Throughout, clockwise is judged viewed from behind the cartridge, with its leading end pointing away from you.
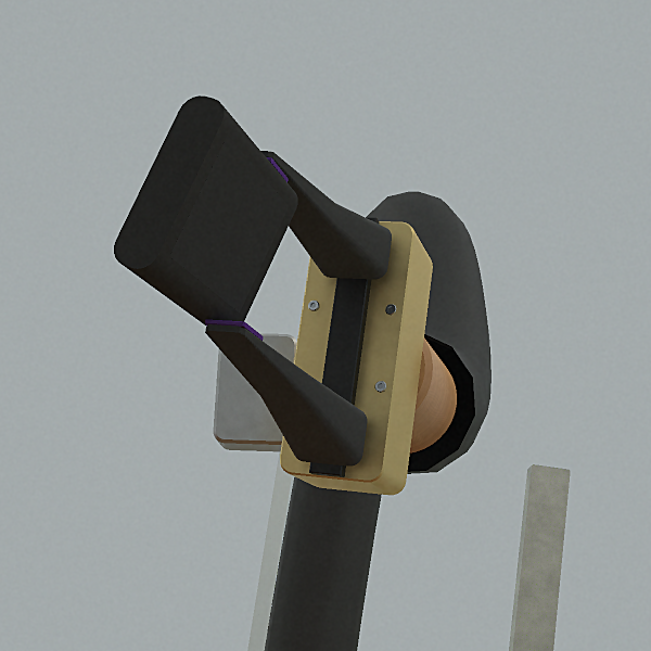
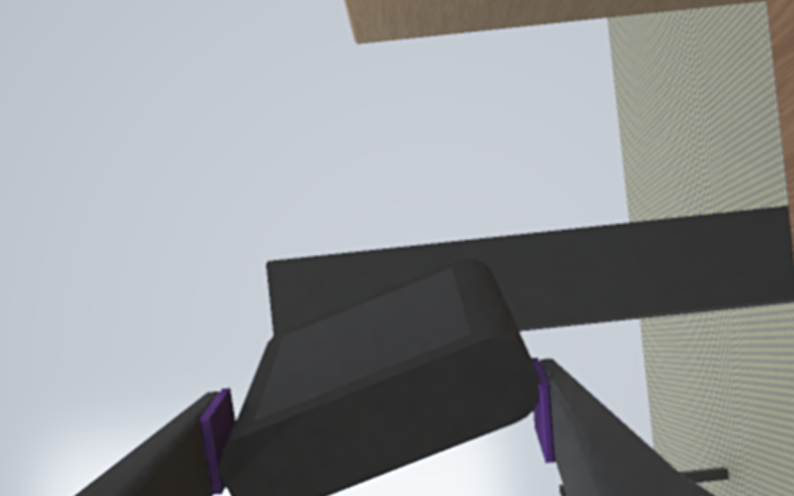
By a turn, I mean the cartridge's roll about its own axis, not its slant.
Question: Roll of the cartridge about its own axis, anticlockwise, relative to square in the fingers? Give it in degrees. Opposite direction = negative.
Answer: 16

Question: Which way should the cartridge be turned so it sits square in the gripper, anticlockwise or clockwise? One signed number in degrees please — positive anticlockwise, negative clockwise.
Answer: -16
